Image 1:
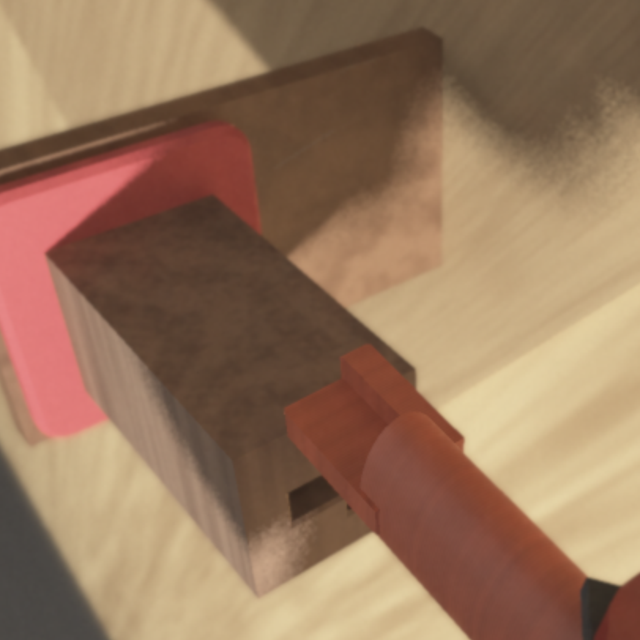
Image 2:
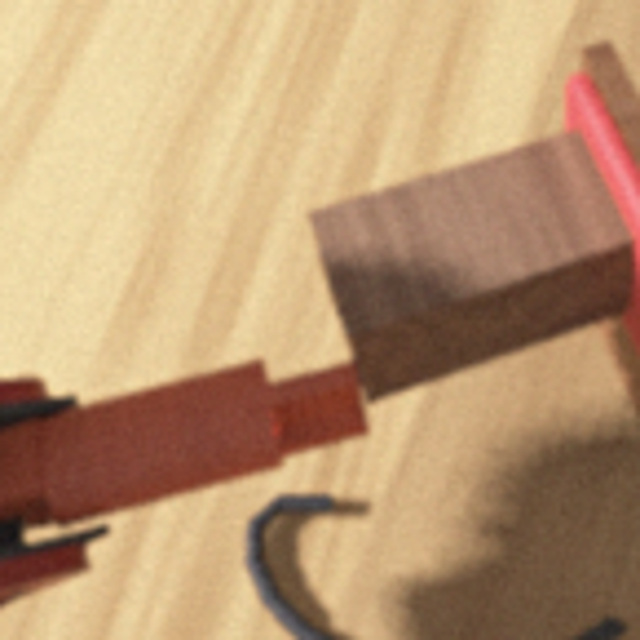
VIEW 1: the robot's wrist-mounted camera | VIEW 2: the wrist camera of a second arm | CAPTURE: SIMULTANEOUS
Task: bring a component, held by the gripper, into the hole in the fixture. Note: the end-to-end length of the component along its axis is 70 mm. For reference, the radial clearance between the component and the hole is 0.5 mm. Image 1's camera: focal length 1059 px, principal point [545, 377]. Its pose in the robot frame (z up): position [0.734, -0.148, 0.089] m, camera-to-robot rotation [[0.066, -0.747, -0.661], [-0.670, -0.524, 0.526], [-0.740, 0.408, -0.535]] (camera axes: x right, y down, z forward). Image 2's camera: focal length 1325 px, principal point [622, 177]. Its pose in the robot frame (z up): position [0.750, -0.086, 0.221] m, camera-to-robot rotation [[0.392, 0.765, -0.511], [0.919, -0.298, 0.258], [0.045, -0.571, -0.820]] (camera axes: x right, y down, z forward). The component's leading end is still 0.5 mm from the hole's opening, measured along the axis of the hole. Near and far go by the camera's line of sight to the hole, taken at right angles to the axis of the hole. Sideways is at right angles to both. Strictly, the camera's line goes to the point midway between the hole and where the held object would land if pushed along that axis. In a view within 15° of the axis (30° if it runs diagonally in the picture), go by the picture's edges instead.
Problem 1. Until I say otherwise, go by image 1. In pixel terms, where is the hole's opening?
[336, 485]

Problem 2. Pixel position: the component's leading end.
[327, 398]

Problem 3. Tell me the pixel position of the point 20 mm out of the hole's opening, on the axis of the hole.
[454, 606]

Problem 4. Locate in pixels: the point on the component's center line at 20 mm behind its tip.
[454, 533]

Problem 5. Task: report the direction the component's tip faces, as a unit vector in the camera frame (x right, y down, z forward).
[-0.66, -0.59, 0.47]

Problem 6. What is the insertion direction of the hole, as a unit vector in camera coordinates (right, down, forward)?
[-0.67, -0.52, 0.53]

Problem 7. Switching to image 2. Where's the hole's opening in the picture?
[337, 310]

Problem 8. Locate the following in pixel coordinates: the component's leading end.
[360, 387]

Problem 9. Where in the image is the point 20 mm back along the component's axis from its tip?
[215, 426]

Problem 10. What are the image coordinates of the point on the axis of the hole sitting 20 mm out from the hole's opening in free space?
[200, 356]

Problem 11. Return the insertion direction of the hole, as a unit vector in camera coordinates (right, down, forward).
[0.92, -0.30, 0.26]

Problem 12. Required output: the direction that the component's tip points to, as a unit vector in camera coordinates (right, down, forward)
[0.95, -0.23, 0.22]

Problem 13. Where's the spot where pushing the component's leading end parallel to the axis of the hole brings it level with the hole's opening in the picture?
[363, 386]

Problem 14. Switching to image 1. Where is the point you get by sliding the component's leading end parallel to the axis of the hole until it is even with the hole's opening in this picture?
[324, 395]

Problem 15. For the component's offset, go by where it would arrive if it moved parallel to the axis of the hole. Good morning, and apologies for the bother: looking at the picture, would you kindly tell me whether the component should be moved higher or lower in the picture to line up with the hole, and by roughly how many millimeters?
Lower, by 5.6 mm

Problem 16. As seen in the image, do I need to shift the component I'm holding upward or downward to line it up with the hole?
downward

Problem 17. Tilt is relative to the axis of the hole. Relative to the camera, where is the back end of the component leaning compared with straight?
Away from the camera

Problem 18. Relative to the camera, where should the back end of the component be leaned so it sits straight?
Toward the camera

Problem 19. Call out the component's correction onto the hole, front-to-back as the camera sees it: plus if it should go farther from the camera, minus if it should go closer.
+12.0 mm

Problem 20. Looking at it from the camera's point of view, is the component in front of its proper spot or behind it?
front

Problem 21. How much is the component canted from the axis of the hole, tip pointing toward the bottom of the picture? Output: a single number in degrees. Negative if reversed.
-2.3

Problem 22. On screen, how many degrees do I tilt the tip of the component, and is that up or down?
2.3°, down
